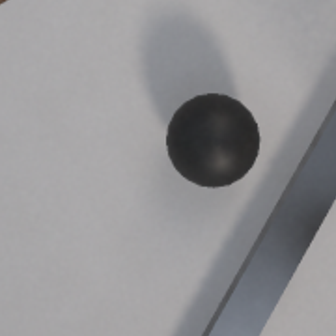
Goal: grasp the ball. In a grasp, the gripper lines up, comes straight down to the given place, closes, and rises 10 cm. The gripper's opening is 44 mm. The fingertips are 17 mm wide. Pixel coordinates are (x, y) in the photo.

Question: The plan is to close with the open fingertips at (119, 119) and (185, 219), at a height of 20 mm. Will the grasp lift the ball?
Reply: No.
